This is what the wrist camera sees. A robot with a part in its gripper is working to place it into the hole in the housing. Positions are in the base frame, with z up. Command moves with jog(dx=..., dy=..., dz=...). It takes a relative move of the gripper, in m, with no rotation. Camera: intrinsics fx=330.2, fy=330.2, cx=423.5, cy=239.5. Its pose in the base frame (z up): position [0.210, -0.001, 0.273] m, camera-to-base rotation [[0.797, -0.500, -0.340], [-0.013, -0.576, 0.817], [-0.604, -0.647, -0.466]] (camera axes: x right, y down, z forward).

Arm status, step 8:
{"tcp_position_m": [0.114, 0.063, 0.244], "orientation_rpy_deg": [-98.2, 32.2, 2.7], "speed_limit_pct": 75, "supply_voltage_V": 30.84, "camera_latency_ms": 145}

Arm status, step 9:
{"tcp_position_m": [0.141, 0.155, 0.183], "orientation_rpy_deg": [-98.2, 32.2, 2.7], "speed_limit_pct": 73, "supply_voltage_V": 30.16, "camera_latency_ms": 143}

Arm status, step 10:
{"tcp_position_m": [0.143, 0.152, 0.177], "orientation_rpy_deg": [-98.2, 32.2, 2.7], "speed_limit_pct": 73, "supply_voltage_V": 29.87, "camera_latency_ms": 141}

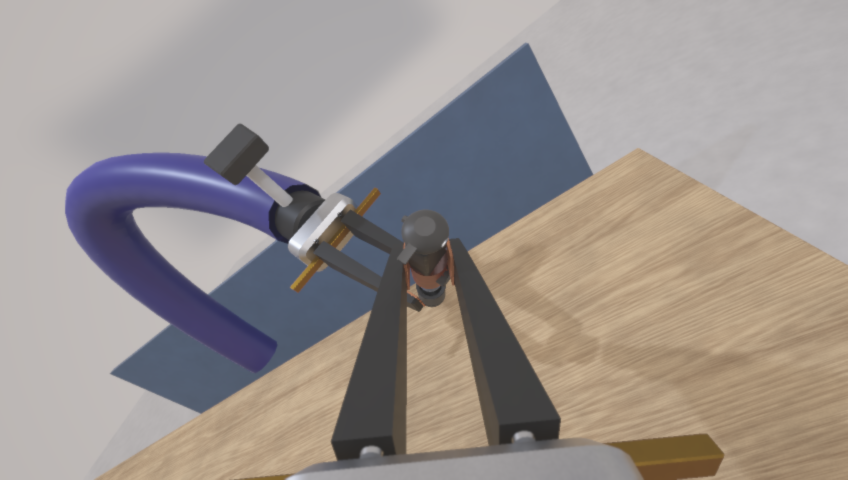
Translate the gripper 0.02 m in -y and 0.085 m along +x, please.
jog(dx=0.085, dy=-0.020, dz=0.000)
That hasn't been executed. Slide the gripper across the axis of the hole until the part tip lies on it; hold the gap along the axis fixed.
jog(dx=0.000, dy=0.000, dz=0.000)
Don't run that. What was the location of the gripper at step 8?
[0.114, 0.063, 0.244]
